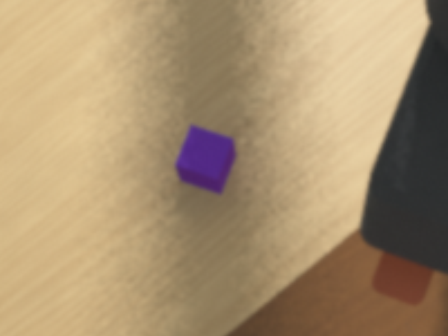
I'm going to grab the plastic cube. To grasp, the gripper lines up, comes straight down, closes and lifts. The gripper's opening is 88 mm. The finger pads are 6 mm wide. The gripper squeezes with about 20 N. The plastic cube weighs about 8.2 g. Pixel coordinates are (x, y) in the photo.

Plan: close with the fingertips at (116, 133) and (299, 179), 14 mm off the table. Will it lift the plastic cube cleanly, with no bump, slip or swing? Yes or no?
Yes
